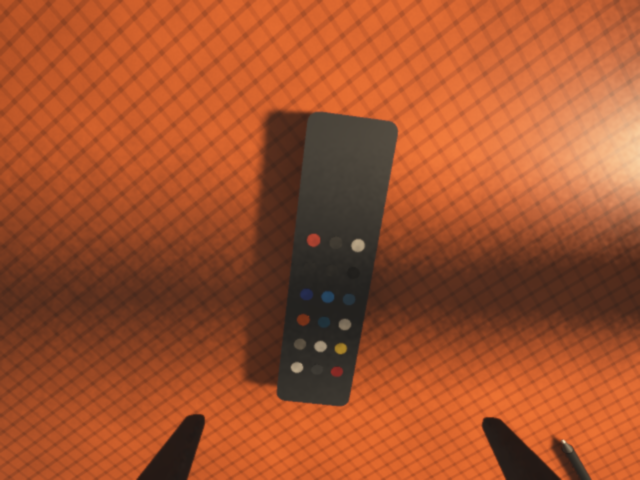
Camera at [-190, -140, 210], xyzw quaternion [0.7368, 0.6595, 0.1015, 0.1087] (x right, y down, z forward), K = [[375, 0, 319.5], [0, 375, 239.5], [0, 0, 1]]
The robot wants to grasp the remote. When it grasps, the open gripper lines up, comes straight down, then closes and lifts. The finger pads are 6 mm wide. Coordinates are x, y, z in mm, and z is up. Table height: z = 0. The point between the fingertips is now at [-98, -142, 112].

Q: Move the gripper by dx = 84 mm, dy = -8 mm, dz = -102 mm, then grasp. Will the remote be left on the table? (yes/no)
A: yes

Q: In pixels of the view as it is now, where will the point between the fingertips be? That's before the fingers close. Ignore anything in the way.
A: [332, 408]

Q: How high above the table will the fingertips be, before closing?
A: 10 mm

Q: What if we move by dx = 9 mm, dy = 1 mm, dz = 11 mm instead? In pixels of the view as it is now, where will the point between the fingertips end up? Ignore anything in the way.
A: [353, 473]

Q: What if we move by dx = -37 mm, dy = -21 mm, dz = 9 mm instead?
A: [255, 344]

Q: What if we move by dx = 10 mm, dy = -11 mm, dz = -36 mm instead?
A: [315, 379]

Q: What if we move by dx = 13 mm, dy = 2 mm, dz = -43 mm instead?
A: [344, 370]

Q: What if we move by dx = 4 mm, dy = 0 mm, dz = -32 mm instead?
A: [339, 369]

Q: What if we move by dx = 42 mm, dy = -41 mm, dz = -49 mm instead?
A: [259, 421]

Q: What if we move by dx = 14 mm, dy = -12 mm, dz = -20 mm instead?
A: [311, 415]
